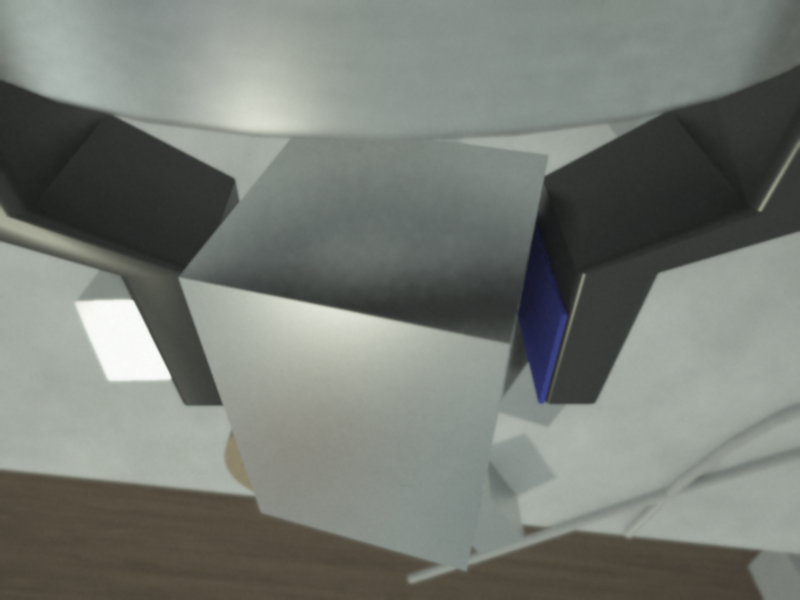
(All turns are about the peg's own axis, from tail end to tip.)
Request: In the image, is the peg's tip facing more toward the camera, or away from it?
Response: away
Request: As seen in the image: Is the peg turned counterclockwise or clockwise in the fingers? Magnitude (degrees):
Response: 16.6 degrees clockwise
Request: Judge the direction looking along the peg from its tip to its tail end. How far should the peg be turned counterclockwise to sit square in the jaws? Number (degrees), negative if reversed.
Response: -16.6
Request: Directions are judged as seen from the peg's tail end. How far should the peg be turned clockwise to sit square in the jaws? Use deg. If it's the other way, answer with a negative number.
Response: -16.6
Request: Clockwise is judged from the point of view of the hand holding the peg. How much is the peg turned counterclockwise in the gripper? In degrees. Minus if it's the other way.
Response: -16.6
